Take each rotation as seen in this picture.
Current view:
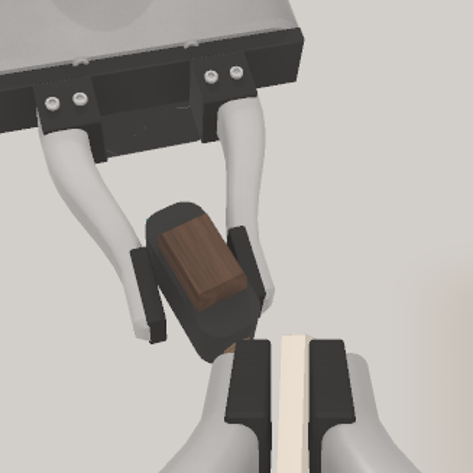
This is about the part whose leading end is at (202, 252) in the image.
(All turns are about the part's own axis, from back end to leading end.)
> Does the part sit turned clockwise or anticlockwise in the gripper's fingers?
Anticlockwise

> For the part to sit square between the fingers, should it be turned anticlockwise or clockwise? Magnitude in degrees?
14° clockwise
